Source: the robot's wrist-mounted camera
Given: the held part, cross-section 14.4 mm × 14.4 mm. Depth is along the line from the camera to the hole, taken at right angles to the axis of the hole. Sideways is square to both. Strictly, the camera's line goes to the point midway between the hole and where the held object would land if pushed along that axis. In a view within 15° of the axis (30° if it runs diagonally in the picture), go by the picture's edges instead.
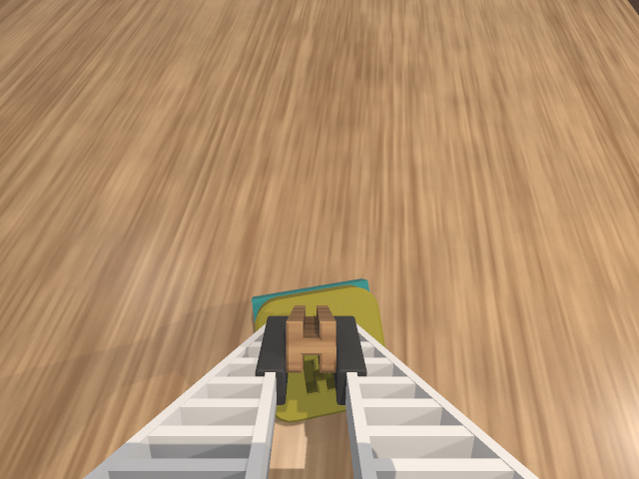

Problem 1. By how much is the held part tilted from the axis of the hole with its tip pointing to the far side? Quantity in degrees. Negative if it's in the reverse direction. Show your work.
Tip at (311, 321)
50 mm back along its center line: (311, 344)
If it were straight, that would be at (330, 351)
The difference has a component of 15.2 px to the near side
At about 3.33 px/mm, that's 15.2 / 3.33 = 4.6 mm
Its rear end leans asin(4.6 / 50) = 5° that way, so its tip points to the far side
Answer: 5

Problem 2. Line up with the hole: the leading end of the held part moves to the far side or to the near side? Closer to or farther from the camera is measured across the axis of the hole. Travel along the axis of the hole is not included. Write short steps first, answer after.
Tip at (311, 321), hole at (320, 375)
Gap along the axis ≈ 9.9 mm
Pushed straight in, it lands at (308, 318)
Its miss has a component of 56.0 px to the near side
Scale that way ≈ 2.16 px/mm
Offset = 56.0 / 2.16 = 25.9 mm
Answer: Far side

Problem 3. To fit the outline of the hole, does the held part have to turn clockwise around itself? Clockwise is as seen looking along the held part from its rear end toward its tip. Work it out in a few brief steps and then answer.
Across its tip, its midline runs from (296, 321) to (325, 321)
Matched to the hole, that would run from (296, 324) to (325, 319)
So it's rolled about 9° clockwise
Answer: No

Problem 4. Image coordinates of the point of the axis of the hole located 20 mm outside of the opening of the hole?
(327, 391)

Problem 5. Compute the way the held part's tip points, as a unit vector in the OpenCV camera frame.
[0.00, 0.09, 1.00]
